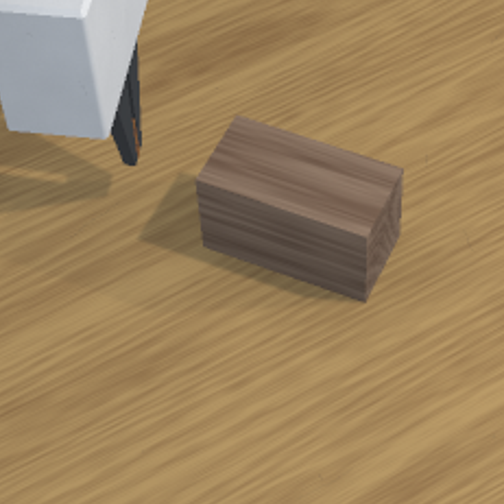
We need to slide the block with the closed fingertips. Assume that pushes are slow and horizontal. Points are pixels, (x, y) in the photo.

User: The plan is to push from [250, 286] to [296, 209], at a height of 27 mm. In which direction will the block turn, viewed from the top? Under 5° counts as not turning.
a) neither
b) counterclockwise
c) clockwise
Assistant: a
